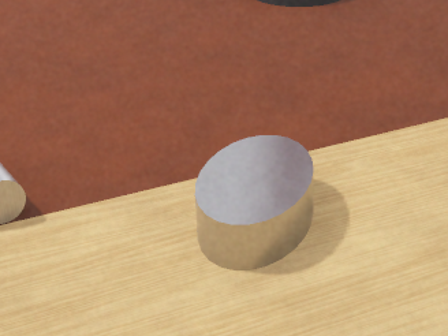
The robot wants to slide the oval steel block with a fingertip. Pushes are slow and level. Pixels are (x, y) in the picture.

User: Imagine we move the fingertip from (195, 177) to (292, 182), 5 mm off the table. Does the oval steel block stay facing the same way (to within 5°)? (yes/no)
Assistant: no

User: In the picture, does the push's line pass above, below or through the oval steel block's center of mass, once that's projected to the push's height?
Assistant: Above it

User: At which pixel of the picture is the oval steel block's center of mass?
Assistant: (255, 198)

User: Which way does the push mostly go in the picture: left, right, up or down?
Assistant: right
